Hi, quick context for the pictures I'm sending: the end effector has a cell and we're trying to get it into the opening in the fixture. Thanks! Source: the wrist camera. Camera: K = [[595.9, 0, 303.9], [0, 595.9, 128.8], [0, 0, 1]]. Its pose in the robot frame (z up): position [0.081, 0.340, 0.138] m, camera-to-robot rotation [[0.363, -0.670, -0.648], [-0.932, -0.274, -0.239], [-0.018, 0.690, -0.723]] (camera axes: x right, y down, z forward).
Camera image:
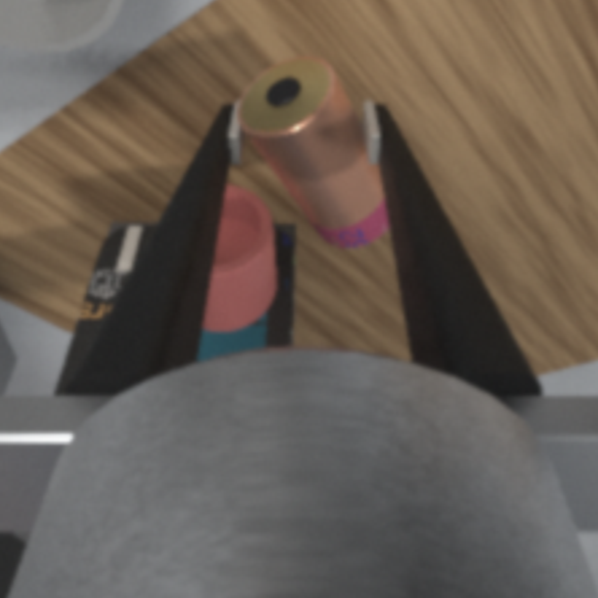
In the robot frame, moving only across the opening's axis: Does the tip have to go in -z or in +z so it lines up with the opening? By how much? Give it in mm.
1 mm +z

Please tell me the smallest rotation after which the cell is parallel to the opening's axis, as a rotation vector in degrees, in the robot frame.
[-1, 2, -23]

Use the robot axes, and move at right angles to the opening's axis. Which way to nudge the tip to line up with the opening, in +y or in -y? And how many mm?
39 mm +y

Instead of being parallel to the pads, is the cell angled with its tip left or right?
right

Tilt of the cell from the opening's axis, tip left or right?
right

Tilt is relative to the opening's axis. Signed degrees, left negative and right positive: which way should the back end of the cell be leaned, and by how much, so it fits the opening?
+23.3°

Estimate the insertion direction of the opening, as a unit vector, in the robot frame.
[-0.93, -0.37, 0.00]

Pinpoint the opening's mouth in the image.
(215, 226)

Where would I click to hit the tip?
(356, 209)

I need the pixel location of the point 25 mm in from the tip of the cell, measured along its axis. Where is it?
(324, 157)

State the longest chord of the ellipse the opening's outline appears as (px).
93

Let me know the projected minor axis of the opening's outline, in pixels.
73

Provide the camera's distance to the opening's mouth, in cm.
18.4 cm

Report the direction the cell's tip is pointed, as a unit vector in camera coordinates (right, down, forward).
[0.40, 0.64, 0.65]

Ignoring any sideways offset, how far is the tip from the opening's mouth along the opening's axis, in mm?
7 mm

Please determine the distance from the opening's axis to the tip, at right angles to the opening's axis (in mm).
42
